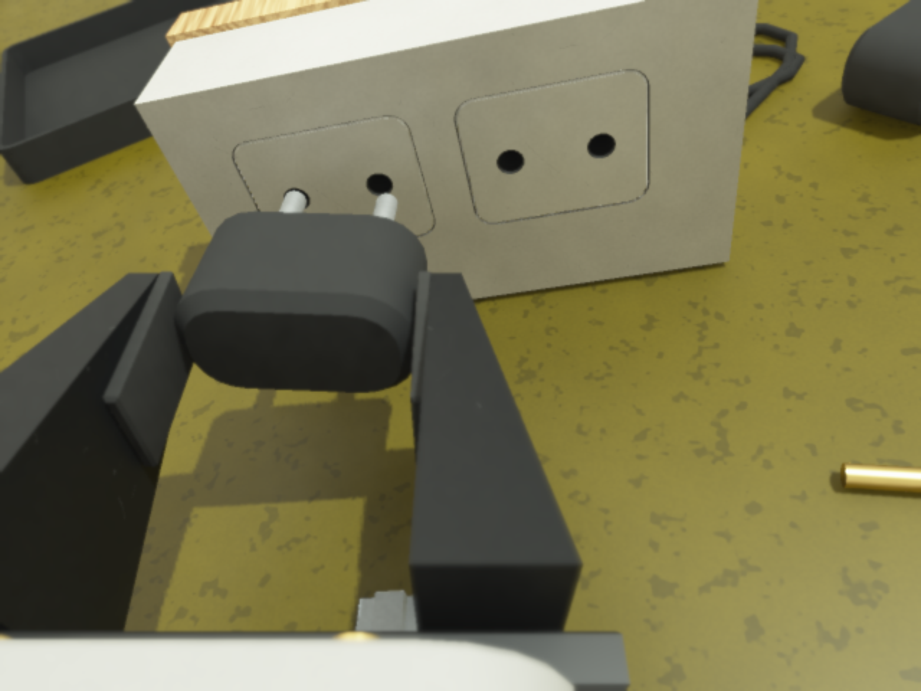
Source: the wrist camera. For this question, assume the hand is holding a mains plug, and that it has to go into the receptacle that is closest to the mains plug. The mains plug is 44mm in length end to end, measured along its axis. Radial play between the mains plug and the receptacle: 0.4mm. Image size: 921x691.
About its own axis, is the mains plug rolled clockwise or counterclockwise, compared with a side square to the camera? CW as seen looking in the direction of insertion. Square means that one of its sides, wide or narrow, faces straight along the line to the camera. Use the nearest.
Counterclockwise
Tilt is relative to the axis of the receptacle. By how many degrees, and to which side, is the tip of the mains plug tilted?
3° to the right
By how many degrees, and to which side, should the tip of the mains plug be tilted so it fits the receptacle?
3° to the left
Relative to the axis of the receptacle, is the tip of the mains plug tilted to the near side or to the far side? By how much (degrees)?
0 degrees
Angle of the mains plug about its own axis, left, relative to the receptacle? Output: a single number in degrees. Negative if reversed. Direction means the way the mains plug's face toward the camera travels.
-11
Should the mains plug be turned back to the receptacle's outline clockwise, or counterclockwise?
counterclockwise
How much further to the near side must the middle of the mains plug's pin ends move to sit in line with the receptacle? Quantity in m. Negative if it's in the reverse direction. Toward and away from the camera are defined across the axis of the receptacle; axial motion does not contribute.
-0.0043
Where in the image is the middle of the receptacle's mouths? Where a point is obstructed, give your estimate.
(337, 192)
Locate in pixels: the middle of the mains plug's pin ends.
(341, 200)
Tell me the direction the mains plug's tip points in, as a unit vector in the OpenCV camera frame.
[0.05, -0.71, 0.70]
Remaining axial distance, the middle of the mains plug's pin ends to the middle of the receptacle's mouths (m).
0.0084 m
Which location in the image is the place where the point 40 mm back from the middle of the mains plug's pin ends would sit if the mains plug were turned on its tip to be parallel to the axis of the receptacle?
(313, 340)
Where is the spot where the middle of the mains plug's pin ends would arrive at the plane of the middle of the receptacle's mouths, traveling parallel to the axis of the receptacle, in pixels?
(346, 177)
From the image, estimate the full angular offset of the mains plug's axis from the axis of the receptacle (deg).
3 degrees
